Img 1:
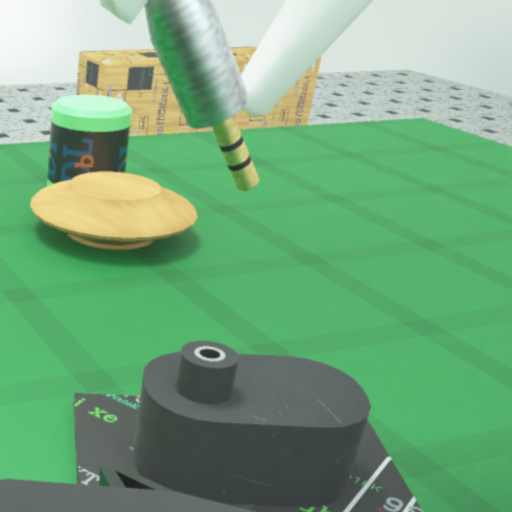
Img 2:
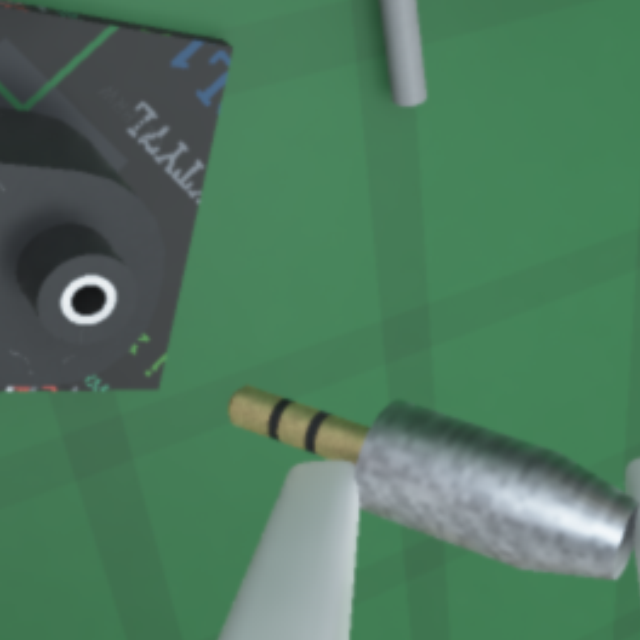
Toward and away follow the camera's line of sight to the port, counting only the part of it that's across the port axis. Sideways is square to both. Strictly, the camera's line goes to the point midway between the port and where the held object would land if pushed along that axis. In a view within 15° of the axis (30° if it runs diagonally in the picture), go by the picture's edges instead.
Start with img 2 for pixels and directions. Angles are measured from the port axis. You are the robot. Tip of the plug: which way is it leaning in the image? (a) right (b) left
b

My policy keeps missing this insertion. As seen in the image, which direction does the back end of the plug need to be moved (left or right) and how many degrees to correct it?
Left, 29 degrees

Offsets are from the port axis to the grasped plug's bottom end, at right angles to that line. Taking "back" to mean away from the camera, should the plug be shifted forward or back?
back

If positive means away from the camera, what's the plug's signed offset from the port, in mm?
-5 mm

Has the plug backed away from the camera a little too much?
No

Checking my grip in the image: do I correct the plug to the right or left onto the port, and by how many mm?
Left, 5 mm

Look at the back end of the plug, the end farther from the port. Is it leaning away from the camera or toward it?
Away

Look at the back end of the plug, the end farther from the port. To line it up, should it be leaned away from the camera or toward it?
Toward it
